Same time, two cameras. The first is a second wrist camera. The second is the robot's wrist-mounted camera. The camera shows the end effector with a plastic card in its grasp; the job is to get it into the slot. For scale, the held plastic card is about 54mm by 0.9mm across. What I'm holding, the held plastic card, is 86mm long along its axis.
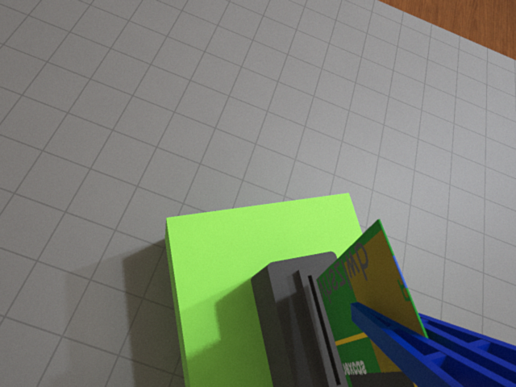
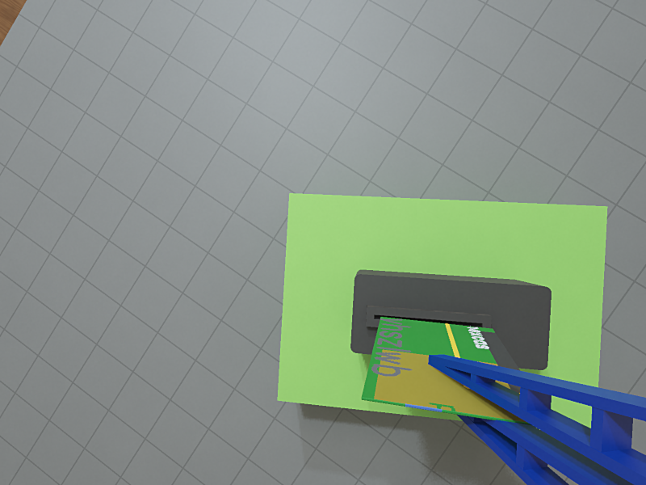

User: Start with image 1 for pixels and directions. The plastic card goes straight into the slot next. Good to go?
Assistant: Not yet. Swing the plastic card's rear end 5 degrees down in the image and 7 degrees away from the camera, pivoting on its tip. Move the plastic card 0.0024 m up in the image and 0.0010 m towards the camera. Then push it straight in.
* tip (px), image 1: (332, 331)
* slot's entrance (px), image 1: (323, 327)
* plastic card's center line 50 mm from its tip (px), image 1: (368, 316)
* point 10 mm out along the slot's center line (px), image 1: (331, 326)
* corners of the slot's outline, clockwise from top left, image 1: (307, 276), (311, 275), (340, 384), (336, 385)
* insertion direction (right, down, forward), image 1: [-0.22, 0.39, 0.89]
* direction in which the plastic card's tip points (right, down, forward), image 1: [-0.09, 0.46, 0.88]
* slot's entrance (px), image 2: (427, 321)
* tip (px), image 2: (434, 323)
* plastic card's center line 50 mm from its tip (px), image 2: (443, 363)
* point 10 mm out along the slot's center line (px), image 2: (430, 325)
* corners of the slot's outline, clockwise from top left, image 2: (374, 315), (482, 323), (482, 327), (374, 319)
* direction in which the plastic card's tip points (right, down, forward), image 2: [0.22, -0.09, 0.97]
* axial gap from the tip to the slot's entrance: 0.0082 m
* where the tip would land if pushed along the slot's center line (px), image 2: (432, 320)
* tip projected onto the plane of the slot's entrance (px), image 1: (326, 332)
